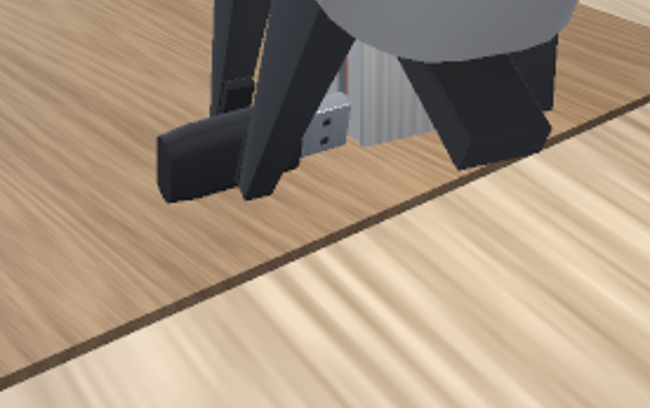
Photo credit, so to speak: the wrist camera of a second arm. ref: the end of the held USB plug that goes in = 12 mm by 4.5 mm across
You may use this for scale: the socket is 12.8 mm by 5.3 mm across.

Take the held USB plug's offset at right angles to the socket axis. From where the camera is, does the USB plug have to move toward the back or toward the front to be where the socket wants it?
back
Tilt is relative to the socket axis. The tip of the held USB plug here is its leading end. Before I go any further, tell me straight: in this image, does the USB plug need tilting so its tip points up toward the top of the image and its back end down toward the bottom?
No
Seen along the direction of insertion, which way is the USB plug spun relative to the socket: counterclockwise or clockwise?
It's spun clockwise.
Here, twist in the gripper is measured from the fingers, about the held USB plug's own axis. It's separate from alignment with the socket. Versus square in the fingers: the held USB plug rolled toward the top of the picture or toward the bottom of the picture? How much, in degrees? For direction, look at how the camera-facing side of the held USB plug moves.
up, 10.1°
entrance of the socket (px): [342, 75]
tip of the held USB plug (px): [344, 118]
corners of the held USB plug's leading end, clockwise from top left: [341, 90], [352, 103], [346, 145], [336, 132]
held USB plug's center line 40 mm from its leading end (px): [167, 169]
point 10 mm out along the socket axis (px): [301, 83]
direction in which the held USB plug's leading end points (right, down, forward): [0.82, -0.25, 0.51]
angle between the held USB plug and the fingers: 90.2°
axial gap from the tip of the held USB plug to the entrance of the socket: 5.6 mm
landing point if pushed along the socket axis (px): [367, 113]
